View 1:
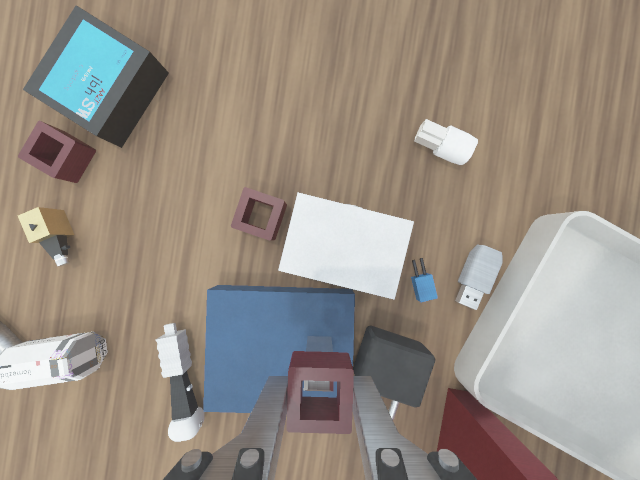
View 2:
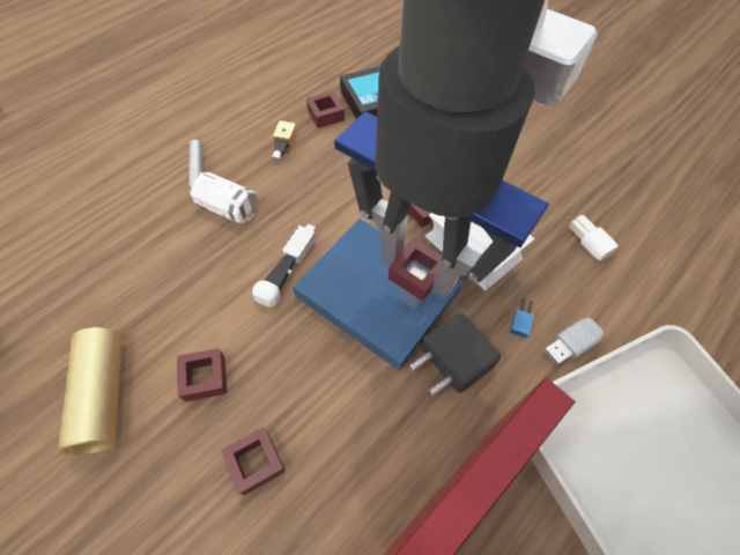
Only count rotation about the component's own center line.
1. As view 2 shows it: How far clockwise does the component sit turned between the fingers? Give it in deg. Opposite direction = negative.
2
